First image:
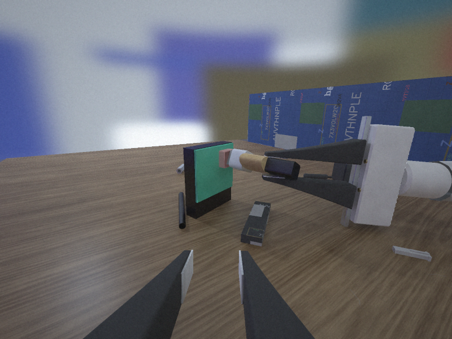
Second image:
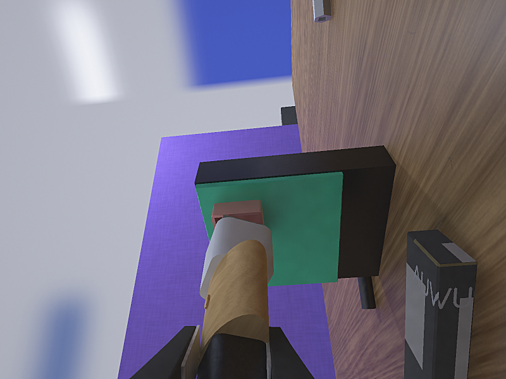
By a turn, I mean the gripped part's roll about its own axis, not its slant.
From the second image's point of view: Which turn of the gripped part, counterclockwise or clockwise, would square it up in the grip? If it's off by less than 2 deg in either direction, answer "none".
Counterclockwise
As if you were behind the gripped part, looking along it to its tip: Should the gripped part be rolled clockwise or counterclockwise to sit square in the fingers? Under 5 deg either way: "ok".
Counterclockwise
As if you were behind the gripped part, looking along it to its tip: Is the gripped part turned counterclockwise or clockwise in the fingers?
Clockwise
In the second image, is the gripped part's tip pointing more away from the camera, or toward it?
Away
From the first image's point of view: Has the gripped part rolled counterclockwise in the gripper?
No
